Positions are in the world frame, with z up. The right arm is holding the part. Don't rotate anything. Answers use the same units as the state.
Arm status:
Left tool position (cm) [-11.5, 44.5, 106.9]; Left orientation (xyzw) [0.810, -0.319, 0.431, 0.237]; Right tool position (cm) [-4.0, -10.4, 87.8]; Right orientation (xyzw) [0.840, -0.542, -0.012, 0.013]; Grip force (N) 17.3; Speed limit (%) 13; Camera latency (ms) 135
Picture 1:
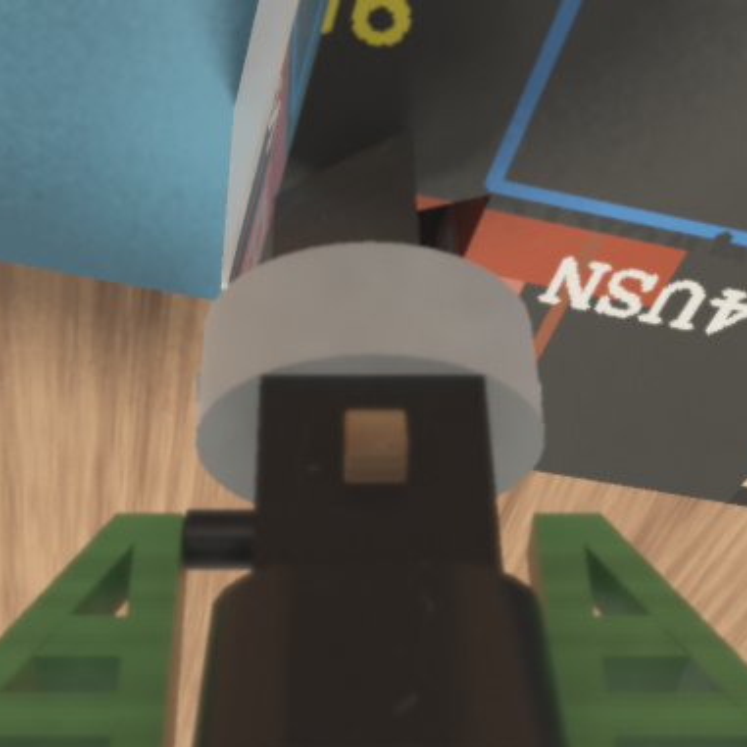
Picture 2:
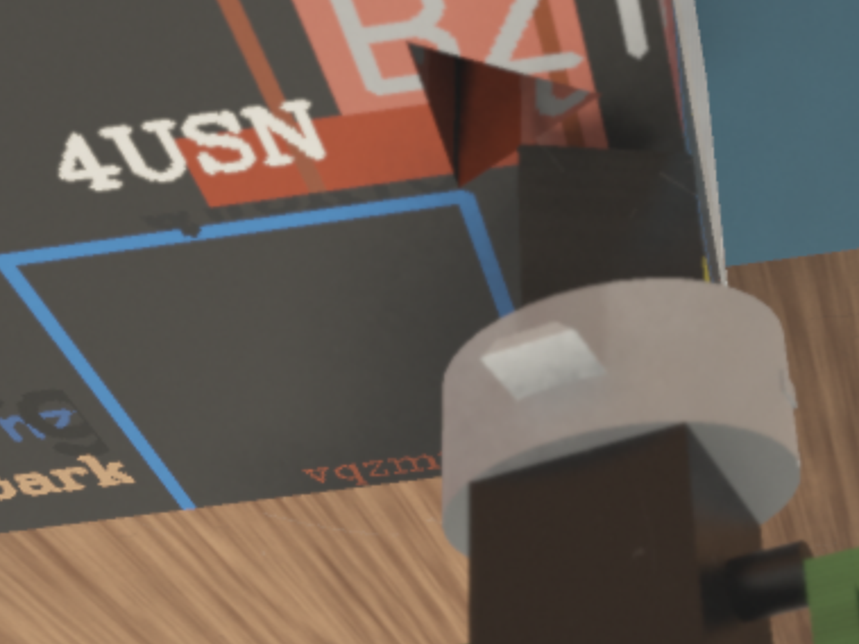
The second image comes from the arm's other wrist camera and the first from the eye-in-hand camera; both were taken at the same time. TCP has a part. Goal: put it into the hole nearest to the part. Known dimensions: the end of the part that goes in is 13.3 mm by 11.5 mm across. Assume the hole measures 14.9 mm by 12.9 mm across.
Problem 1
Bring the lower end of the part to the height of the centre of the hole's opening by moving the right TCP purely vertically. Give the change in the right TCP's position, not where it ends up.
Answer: [0.0, 0.0, -0.2]
